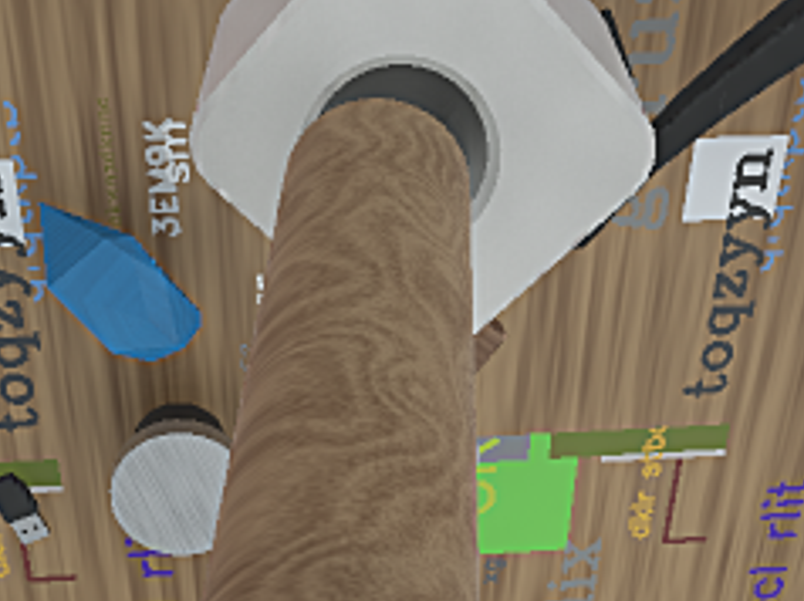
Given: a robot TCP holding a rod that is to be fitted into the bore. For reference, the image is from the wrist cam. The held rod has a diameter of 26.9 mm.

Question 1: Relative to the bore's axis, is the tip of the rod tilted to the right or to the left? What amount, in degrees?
3° right
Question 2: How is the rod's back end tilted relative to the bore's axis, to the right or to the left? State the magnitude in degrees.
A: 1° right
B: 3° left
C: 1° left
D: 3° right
B
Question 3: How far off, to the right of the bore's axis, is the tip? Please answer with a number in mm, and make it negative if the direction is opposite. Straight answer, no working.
-3.4
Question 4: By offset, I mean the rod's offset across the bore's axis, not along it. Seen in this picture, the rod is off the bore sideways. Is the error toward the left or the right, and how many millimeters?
Toward the left, 3.4 mm
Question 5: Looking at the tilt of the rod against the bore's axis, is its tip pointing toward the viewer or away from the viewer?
Toward
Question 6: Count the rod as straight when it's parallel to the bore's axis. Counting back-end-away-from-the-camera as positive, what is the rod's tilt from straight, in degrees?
3 degrees
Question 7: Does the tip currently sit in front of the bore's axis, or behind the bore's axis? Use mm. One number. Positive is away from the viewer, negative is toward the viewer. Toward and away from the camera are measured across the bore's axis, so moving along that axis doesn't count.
-0.5
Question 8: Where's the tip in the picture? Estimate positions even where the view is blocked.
(376, 192)
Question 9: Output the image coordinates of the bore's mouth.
(398, 162)
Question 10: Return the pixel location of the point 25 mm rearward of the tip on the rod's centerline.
(369, 281)
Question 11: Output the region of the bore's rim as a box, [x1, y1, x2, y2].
[309, 68, 488, 246]
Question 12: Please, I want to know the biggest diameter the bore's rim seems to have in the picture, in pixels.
181
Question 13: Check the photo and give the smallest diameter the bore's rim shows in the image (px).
176
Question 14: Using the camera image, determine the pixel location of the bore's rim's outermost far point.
(400, 247)
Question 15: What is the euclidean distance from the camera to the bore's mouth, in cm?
20.6 cm
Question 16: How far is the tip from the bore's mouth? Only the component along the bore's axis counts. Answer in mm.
11.6 mm
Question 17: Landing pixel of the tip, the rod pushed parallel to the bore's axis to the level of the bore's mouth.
(376, 160)
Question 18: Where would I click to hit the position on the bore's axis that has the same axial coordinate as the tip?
(400, 193)
